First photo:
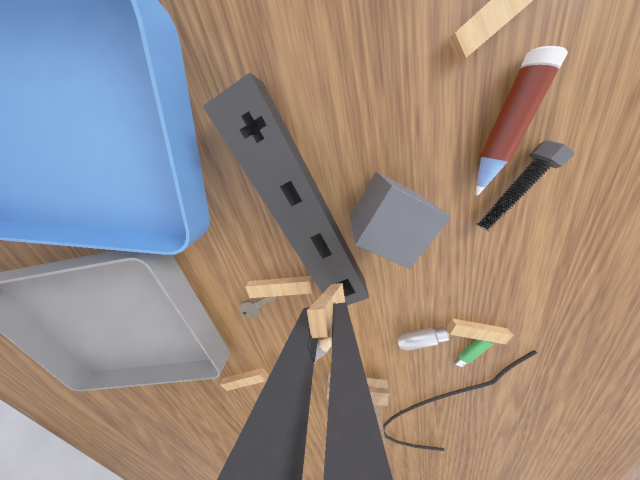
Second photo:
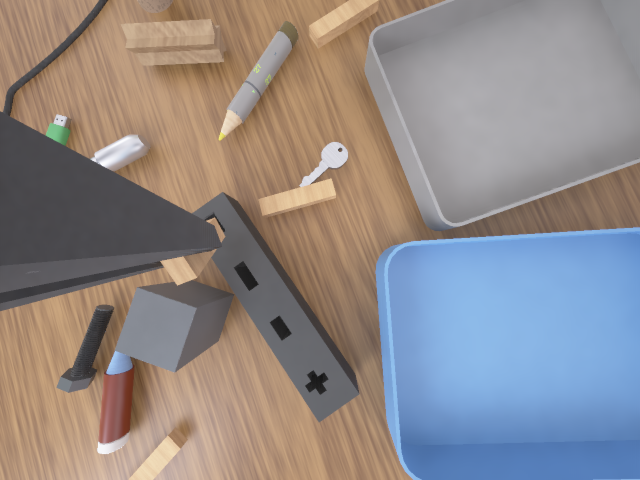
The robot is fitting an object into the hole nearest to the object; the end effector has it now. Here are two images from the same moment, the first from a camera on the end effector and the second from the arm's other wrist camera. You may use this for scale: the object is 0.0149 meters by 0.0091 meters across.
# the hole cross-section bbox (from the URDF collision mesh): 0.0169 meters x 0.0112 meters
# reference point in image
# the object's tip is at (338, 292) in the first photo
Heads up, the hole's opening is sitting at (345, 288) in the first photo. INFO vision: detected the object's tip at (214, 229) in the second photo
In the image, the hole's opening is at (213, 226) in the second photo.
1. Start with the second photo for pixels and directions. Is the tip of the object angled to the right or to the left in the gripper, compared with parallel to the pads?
left
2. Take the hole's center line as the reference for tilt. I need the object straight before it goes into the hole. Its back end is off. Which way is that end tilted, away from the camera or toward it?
Toward the camera.
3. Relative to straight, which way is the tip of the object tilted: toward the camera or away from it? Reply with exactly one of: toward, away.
away
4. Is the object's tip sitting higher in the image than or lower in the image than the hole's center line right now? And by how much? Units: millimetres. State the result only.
lower, 2 mm
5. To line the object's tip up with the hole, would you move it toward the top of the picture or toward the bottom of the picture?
up
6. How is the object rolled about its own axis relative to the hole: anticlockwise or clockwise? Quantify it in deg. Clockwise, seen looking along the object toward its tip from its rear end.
clockwise, 14°
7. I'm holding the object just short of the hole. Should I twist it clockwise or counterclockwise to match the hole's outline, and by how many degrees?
Counterclockwise, 14 degrees.
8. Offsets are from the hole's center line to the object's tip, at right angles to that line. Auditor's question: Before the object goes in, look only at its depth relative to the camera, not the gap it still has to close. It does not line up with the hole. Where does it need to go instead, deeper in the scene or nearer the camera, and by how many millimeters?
Deeper in the scene, 9 mm
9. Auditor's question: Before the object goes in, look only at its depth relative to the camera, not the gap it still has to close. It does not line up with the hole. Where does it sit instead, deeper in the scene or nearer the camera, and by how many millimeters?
Nearer the camera, 9 mm
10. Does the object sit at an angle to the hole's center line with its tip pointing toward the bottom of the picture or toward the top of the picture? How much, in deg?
up, 18°
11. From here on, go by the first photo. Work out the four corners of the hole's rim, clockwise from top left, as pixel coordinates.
(335, 283), (347, 279), (355, 293), (344, 297)
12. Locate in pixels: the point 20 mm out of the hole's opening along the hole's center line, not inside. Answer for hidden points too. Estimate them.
(347, 304)
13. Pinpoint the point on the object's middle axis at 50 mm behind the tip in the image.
(323, 314)
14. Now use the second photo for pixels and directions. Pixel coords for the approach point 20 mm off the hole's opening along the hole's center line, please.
(196, 221)
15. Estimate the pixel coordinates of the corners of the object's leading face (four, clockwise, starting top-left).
(202, 222), (215, 217), (225, 236), (213, 241)
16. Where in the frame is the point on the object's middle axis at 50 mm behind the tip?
(189, 255)
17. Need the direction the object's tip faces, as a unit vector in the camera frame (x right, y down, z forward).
[-0.21, -0.32, 0.92]
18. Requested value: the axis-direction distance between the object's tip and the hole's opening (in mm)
12 mm
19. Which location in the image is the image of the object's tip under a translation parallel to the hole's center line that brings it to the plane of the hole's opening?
(222, 231)
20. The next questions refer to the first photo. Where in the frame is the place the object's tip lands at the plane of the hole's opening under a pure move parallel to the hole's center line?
(337, 283)
